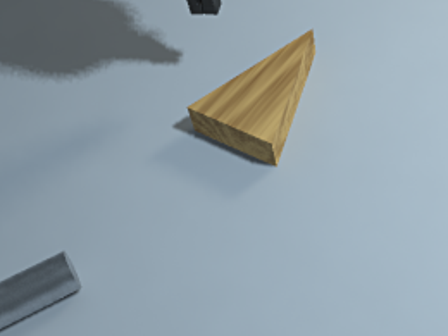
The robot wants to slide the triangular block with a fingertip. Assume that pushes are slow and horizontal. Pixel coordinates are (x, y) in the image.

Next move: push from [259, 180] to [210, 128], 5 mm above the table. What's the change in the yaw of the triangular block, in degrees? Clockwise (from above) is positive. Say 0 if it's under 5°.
12
